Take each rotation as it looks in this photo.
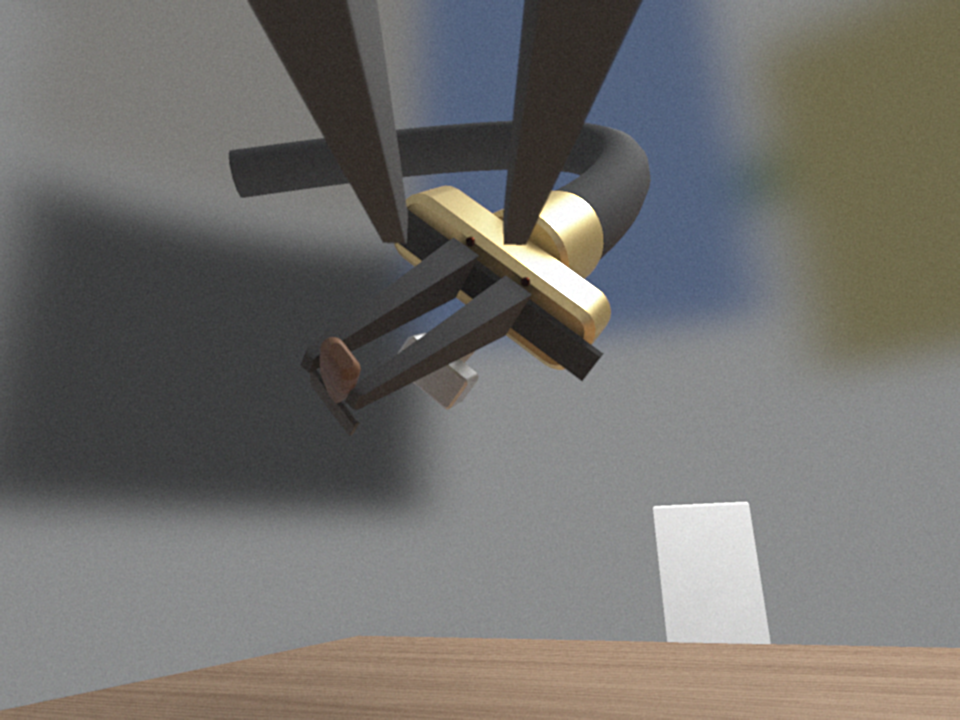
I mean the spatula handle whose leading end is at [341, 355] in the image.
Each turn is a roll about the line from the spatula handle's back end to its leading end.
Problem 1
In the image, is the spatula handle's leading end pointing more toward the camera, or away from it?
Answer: Toward
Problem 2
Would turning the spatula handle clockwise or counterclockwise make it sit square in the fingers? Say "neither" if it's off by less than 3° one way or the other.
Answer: Counterclockwise
